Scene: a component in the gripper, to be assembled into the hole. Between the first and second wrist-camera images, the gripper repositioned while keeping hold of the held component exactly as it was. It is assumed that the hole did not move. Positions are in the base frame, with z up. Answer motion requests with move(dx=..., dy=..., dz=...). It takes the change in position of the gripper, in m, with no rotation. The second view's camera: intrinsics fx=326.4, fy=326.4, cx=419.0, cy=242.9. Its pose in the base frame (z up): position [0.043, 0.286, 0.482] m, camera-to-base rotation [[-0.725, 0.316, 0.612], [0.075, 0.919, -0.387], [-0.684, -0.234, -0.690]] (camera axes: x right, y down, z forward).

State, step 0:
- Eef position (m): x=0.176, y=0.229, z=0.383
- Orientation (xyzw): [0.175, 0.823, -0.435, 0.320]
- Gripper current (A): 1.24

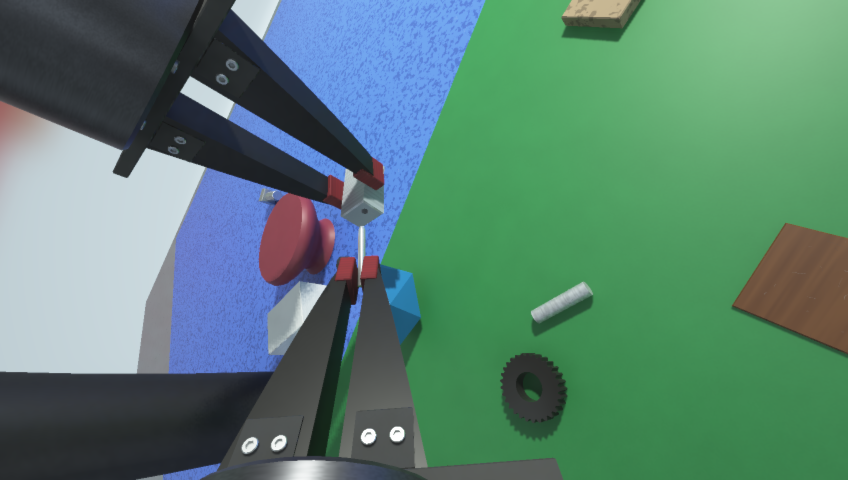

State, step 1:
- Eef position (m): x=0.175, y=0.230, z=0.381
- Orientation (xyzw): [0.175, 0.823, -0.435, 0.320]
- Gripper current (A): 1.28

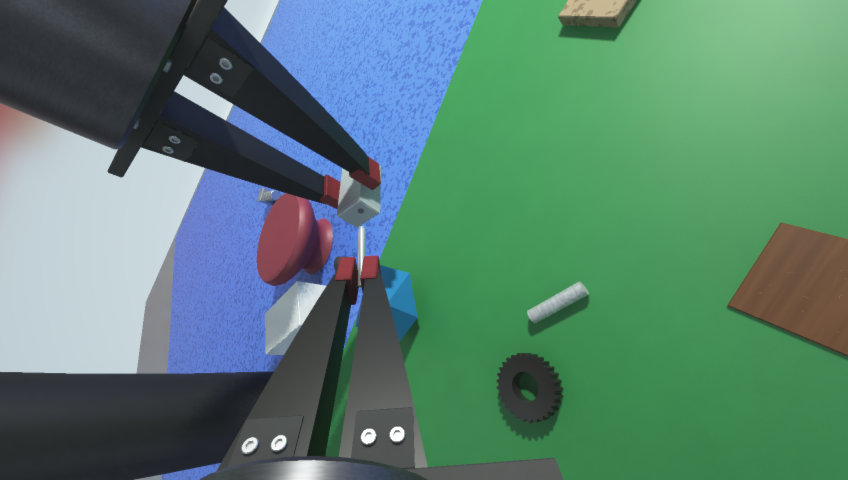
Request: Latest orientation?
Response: [0.175, 0.823, -0.435, 0.320]
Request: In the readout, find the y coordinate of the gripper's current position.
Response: 0.230 m
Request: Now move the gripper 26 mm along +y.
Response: move(dx=0.000, dy=0.026, dz=0.000)
